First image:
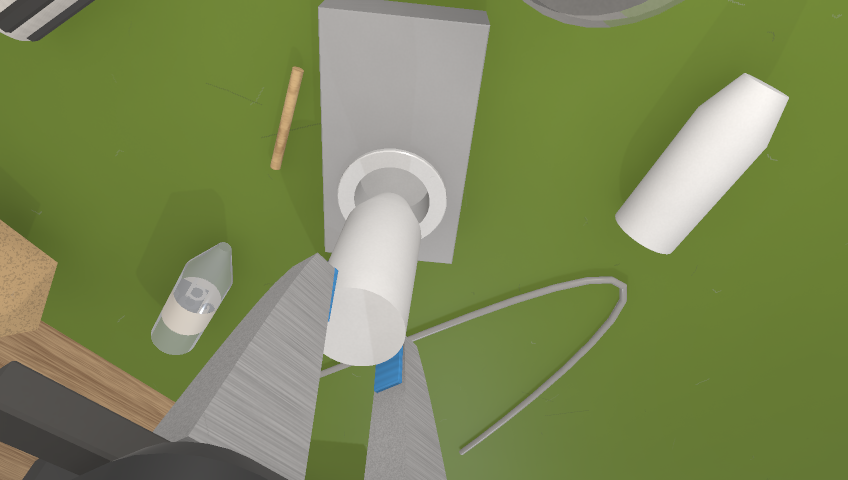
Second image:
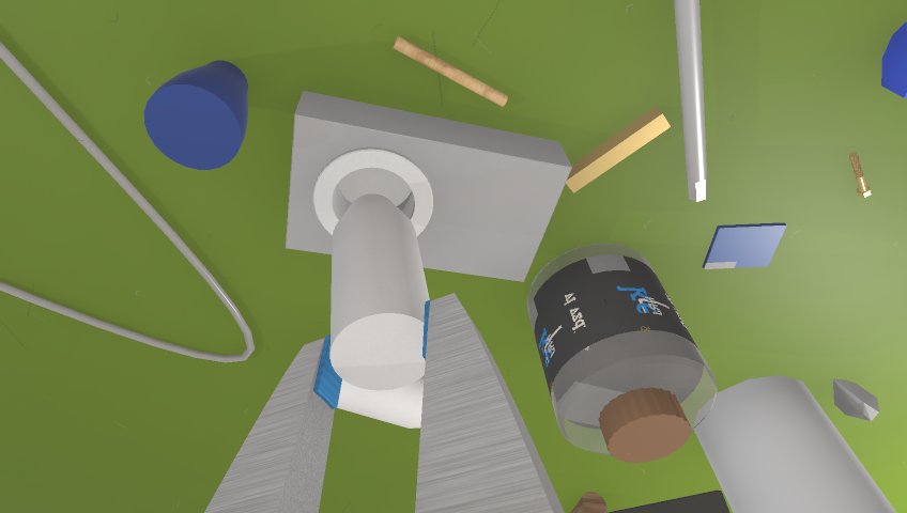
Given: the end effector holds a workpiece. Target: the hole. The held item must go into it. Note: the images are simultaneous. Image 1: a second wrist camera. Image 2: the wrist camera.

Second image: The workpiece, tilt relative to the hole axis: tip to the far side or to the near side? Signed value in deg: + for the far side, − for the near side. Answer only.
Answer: 3

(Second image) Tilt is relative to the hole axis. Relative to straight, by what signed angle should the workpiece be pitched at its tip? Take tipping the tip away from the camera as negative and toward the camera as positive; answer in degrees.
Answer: +3°

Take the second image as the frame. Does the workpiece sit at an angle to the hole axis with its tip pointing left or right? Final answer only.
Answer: left

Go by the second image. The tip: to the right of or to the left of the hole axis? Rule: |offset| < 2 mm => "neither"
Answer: neither
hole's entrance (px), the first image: [391, 201]
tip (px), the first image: [389, 212]
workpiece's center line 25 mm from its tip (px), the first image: [379, 245]
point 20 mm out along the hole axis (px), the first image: [387, 229]
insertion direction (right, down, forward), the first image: [0.04, -0.60, 0.80]
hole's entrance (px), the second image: [373, 204]
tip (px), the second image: [372, 214]
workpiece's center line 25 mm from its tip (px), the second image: [376, 255]
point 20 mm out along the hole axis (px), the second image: [371, 235]
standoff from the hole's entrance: 7.8 mm
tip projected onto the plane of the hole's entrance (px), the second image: [373, 203]
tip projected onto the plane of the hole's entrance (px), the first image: [390, 201]
